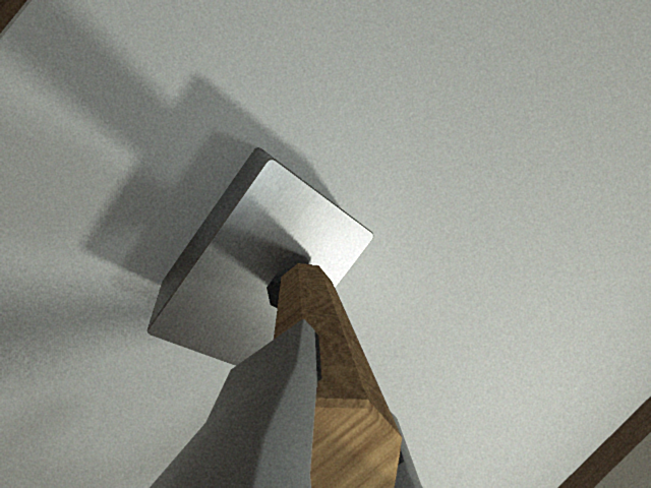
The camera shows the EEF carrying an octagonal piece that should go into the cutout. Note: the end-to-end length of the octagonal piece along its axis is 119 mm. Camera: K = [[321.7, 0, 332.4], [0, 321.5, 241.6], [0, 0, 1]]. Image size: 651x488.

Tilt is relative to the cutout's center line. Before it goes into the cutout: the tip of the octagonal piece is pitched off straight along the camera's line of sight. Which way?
Away from the lens

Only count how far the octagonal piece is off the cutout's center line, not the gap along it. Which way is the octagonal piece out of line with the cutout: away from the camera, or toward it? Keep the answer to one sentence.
It is out of line toward the camera.

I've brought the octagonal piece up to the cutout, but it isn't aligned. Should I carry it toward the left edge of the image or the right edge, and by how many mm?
The left edge, 7 mm

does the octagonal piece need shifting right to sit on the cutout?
no

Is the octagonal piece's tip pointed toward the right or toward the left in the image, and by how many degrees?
Toward the right, 6°

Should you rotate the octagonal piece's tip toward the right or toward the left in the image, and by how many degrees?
Toward the left, 6°

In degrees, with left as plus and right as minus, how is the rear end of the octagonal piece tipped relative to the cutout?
+6°
